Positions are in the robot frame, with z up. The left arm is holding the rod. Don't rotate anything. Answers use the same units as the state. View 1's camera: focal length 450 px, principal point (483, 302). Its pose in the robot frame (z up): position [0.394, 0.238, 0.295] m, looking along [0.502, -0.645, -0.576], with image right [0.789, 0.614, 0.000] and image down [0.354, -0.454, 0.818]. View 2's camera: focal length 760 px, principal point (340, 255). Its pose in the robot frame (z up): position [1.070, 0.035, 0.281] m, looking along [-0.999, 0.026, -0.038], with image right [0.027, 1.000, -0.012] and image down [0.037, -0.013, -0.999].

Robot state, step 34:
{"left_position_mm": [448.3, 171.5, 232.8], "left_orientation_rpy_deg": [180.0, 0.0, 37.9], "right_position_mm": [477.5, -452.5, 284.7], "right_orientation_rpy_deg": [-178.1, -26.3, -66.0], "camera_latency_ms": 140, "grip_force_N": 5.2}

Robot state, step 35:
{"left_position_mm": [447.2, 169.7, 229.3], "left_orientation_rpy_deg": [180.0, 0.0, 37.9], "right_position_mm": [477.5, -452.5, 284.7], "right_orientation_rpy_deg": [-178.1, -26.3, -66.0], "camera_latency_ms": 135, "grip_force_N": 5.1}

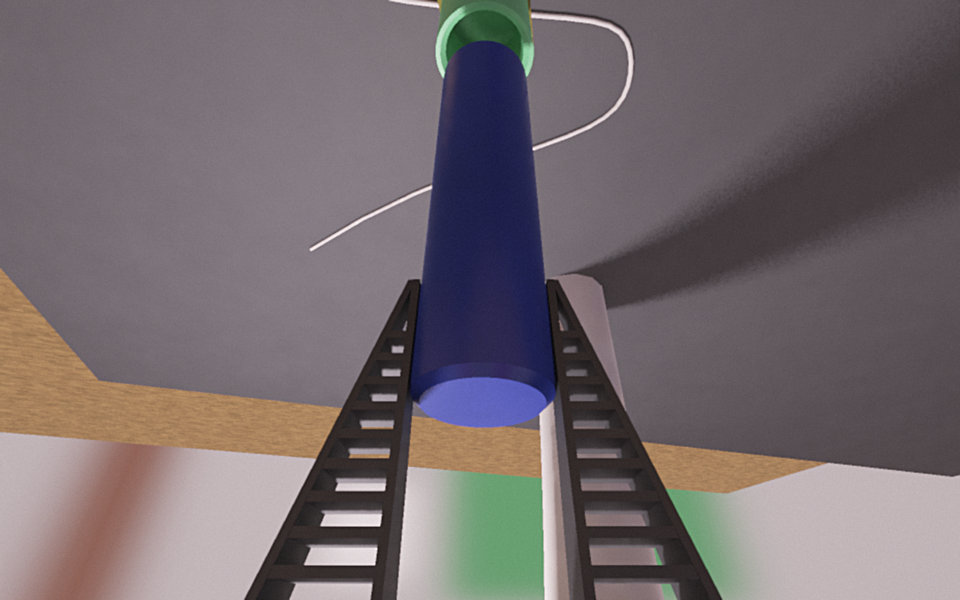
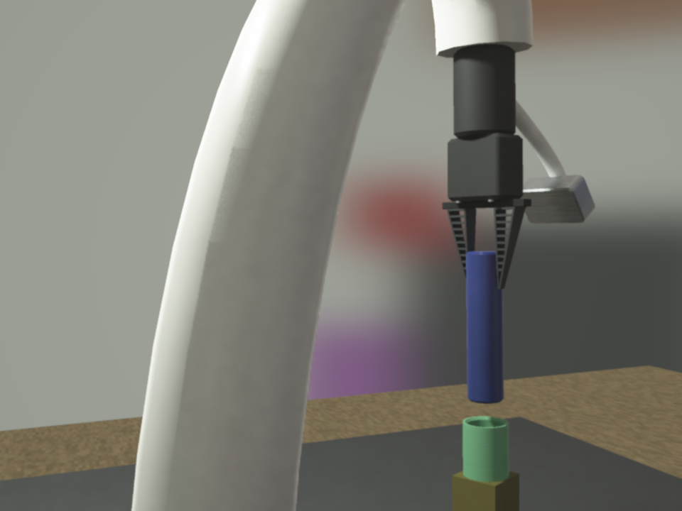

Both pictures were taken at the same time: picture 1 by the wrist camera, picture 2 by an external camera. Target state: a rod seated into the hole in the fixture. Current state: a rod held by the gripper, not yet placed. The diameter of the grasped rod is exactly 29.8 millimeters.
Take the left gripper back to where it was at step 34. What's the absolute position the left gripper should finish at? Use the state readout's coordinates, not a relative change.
[448.3, 171.5, 232.8]
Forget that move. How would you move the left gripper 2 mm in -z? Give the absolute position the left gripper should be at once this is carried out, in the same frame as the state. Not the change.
[447.2, 169.7, 227.3]
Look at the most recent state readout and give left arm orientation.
[180.0, 0.0, 37.9]
